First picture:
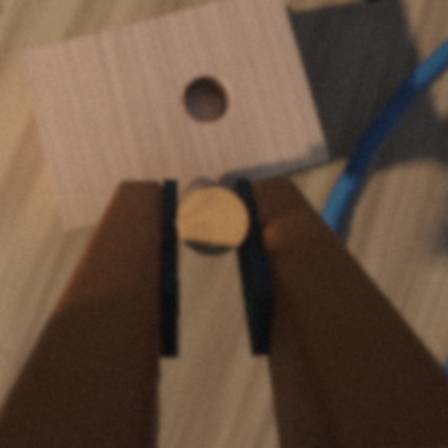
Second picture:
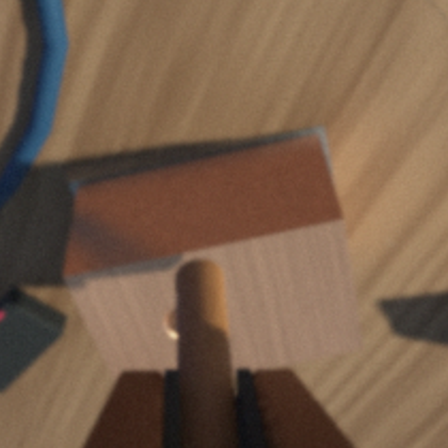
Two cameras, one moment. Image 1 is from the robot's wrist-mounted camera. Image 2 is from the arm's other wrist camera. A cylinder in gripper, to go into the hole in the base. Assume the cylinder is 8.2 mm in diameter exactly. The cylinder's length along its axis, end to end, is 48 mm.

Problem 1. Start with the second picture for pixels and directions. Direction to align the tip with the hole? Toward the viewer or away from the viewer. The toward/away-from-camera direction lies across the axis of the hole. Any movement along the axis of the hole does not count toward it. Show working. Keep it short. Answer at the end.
Tip at [199, 277], hole at [188, 322]
Gap along the axis ≈ 7.2 mm
Pushed straight in, it lands at [198, 249]
Its miss has a component of 73.0 px toward the viewer
Scale that way ≈ 3.93 px/mm
Offset = 73.0 / 3.93 = 18.6 mm
=> Away
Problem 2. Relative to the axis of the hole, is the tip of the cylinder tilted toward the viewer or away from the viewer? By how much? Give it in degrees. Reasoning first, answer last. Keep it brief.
Tip at [199, 277]
30 mm back along its center line: [207, 419]
If it were straight, that would be at [204, 420]
The difference has a component of 0.4 px toward the viewer
At about 4.17 px/mm, that's 0.4 / 4.17 = 0.1 mm
Its rear end leans asin(0.1 / 30) = 0° that way
=> 0°
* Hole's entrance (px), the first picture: [207, 99]
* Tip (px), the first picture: [201, 199]
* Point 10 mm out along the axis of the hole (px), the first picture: [209, 94]
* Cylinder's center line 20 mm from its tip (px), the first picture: [205, 206]
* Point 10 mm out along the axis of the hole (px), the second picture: [189, 362]
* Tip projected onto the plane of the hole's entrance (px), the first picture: [200, 197]
